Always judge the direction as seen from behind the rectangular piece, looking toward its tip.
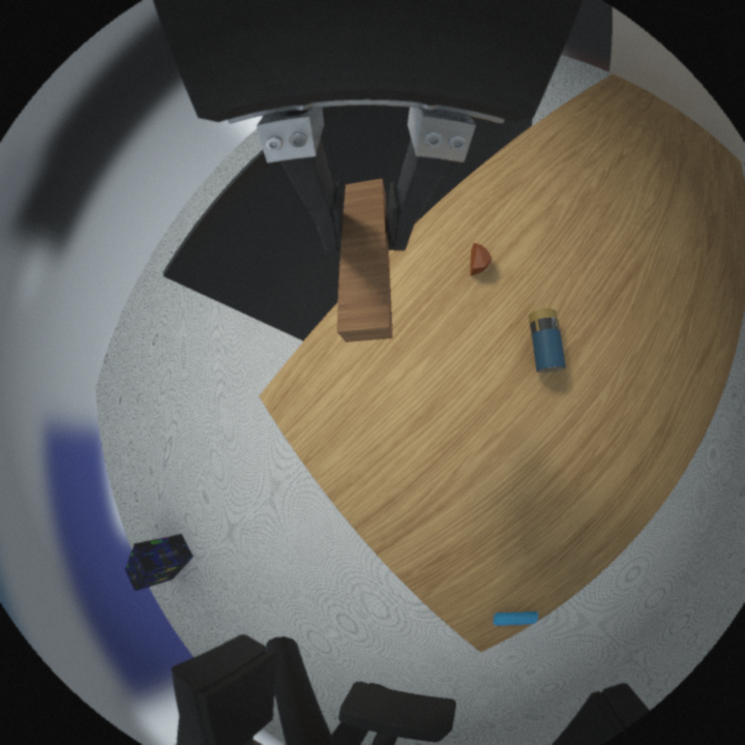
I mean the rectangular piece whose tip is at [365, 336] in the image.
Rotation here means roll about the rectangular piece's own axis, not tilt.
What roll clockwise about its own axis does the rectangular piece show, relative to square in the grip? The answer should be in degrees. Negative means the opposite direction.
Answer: 12

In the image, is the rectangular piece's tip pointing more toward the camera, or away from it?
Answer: toward
